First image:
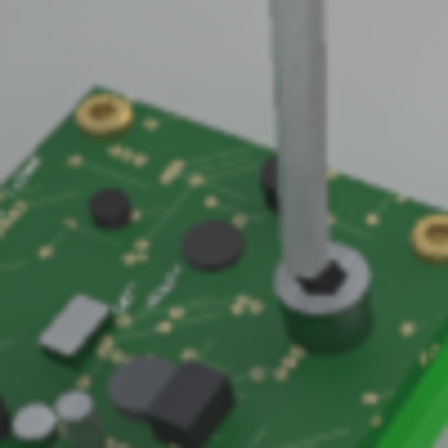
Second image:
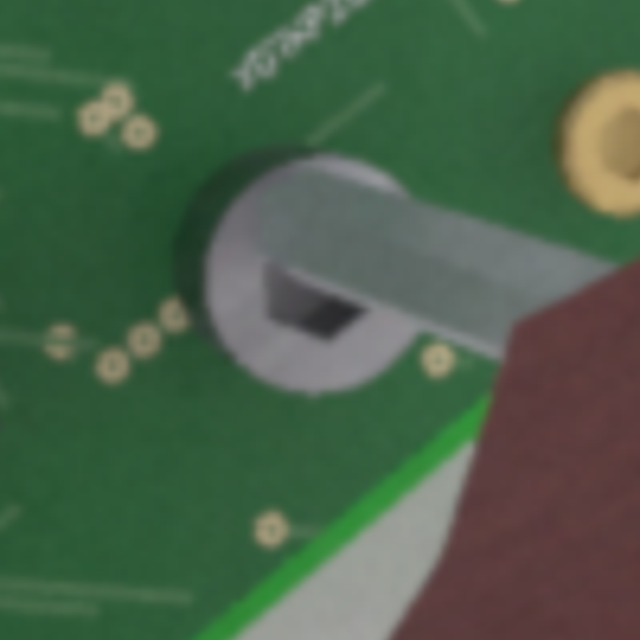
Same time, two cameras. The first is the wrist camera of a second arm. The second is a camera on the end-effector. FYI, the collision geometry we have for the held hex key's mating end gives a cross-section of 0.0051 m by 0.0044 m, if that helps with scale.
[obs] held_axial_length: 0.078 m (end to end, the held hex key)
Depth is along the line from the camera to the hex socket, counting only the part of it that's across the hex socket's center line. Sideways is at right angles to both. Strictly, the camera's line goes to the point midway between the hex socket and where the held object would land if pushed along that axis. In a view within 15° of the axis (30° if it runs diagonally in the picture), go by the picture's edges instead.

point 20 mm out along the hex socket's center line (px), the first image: [295, 134]
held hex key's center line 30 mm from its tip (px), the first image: [298, 29]
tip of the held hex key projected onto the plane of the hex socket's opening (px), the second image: [302, 222]
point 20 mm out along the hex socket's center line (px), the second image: [448, 334]
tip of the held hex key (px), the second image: [304, 223]
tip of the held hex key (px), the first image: [305, 263]

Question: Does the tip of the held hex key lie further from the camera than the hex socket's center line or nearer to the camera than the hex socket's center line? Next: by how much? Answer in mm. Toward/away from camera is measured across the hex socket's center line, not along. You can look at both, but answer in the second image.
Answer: nearer, 1.8 mm

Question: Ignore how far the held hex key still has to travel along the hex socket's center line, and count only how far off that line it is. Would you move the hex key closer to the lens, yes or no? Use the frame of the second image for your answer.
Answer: No
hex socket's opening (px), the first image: [321, 277]
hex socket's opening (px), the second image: [321, 274]

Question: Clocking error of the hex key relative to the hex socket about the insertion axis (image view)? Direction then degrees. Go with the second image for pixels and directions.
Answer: CW 8 deg

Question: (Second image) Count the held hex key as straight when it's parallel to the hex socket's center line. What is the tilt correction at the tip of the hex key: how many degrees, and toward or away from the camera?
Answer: 6° away from the camera

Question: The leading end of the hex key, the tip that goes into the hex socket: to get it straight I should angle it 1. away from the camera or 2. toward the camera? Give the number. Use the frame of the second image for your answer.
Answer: 1

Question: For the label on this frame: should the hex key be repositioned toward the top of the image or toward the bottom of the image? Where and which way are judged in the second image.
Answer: Bottom

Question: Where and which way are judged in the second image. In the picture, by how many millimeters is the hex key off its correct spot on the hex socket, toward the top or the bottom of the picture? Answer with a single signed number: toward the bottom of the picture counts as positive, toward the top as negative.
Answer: -1.7 mm
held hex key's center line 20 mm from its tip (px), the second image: [483, 287]
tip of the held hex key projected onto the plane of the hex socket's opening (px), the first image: [305, 266]
